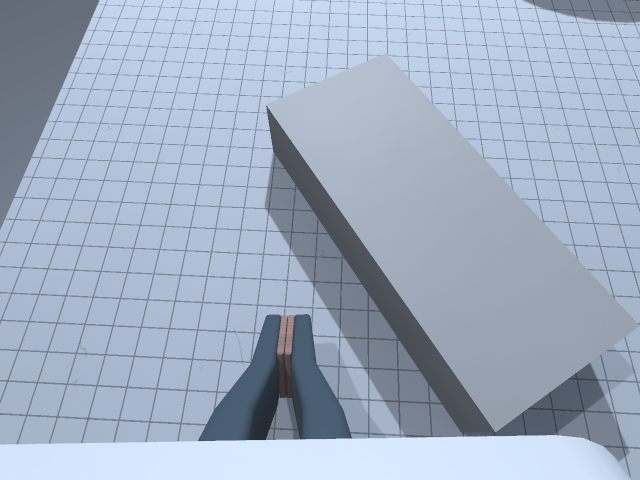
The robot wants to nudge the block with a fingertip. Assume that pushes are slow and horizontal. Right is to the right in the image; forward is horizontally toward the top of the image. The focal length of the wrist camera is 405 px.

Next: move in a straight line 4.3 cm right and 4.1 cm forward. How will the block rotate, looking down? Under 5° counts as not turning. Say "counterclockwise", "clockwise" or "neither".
neither
